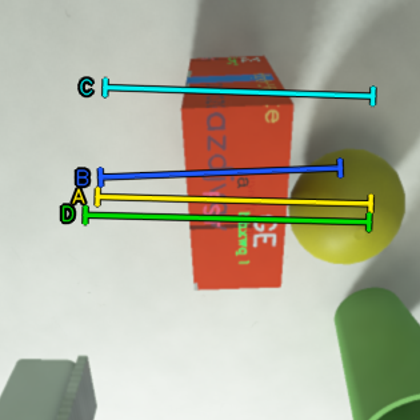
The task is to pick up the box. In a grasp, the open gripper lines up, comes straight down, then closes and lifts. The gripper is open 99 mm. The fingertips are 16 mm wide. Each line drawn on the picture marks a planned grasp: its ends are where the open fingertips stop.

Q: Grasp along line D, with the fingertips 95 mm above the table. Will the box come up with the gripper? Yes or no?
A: No
